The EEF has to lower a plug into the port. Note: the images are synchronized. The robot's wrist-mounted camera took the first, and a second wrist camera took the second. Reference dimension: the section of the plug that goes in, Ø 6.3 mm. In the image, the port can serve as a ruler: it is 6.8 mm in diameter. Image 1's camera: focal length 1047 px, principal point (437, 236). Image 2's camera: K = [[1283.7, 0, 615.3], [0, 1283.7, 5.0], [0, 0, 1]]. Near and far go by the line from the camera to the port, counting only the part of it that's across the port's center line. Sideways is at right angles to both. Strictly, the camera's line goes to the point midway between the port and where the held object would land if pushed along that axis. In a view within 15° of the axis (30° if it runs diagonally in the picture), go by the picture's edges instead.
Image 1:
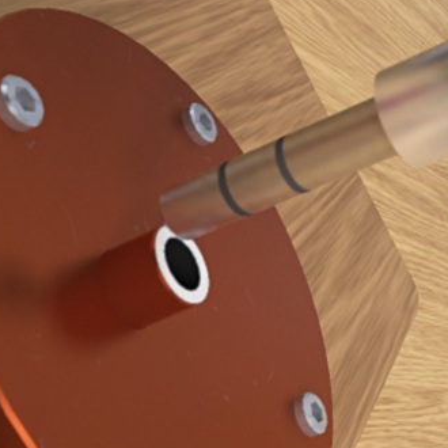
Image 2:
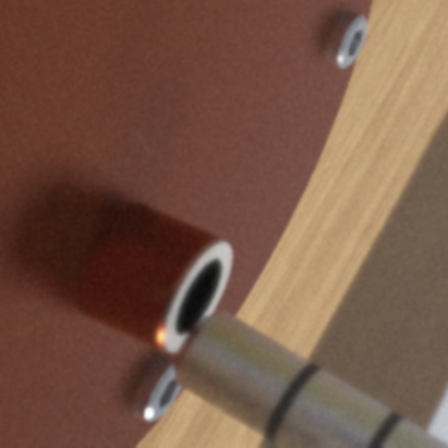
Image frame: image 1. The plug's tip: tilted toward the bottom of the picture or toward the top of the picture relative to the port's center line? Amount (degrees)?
up, 2 deg
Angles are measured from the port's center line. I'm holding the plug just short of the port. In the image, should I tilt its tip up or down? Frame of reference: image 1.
Down
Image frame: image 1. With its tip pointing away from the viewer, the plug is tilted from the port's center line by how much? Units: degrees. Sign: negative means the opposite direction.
6
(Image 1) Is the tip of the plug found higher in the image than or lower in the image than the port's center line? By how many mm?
higher, 5.4 mm
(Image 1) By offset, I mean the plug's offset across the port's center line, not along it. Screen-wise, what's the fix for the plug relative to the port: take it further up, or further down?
Take it further down on the screen.
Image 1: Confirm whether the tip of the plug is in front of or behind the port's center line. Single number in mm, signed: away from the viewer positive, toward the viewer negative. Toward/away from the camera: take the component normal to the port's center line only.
-2.5
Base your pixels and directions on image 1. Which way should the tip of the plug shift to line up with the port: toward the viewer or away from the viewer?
away
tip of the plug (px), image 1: (173, 216)
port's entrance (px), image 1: (182, 264)
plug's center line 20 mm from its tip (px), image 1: (320, 153)
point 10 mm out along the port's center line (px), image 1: (254, 231)
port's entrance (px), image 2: (198, 296)
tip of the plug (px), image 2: (192, 341)
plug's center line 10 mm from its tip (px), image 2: (299, 406)
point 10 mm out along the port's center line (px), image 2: (305, 344)
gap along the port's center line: 3.0 mm
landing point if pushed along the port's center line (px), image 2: (159, 326)
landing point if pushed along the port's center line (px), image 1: (151, 226)
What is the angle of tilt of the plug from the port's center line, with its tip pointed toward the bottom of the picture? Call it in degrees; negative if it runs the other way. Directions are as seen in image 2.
-6
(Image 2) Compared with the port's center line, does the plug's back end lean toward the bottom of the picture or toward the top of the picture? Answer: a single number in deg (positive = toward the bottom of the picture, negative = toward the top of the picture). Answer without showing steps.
6
